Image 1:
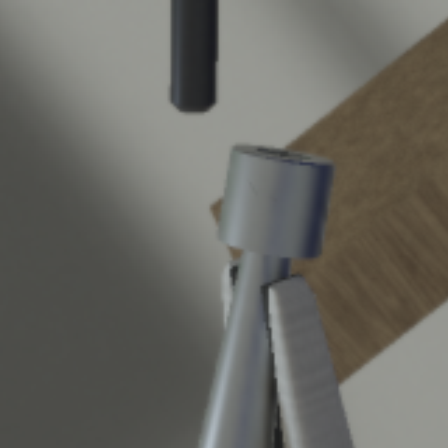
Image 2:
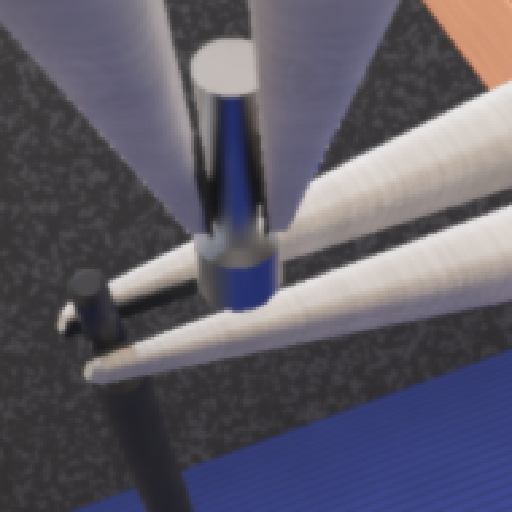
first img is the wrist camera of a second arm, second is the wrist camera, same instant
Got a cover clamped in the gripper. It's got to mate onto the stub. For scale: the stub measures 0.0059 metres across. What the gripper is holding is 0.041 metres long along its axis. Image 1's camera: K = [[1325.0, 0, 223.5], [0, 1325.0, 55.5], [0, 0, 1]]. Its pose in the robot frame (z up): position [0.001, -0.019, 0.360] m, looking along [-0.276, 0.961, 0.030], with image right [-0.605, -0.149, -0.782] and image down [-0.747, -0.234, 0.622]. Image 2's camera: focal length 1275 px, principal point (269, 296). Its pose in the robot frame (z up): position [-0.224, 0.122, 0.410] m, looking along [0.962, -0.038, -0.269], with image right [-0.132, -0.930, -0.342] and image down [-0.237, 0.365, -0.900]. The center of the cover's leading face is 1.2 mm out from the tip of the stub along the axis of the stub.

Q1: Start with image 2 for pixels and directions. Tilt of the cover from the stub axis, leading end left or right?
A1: Left

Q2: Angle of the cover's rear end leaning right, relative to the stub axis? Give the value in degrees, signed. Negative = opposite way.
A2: 4

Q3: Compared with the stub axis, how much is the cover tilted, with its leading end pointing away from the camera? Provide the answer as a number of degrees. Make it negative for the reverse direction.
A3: -10

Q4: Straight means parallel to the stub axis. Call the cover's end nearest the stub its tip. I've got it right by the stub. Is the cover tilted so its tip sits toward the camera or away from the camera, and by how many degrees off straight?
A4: Tip toward the camera, 10°

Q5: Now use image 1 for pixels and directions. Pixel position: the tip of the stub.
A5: (193, 110)

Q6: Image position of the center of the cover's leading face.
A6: (284, 153)

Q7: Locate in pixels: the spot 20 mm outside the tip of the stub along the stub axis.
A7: (191, 266)

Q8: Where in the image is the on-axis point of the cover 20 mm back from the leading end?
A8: (254, 331)

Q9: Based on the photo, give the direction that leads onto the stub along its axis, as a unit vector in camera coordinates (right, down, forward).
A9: [0.02, -0.99, -0.14]

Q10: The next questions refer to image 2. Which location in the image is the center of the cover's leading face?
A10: (239, 278)

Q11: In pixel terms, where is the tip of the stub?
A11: (86, 284)

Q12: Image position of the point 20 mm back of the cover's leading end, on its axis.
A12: (235, 186)

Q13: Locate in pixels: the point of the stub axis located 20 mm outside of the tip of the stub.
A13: (61, 216)

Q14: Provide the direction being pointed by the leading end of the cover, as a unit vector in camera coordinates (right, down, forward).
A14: [0.00, 0.58, 0.82]

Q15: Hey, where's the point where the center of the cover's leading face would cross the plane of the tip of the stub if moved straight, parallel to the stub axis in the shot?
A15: (239, 282)

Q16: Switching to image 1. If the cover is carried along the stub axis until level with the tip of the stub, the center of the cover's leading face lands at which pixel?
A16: (284, 143)
